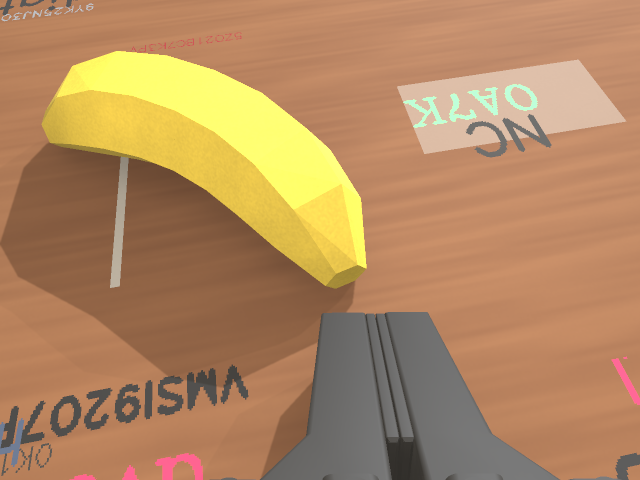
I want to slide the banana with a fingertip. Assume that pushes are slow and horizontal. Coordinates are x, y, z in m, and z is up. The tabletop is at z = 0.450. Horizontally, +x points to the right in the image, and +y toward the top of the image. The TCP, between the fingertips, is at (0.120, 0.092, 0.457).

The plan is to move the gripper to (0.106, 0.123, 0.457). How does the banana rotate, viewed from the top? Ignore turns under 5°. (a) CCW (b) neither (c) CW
a
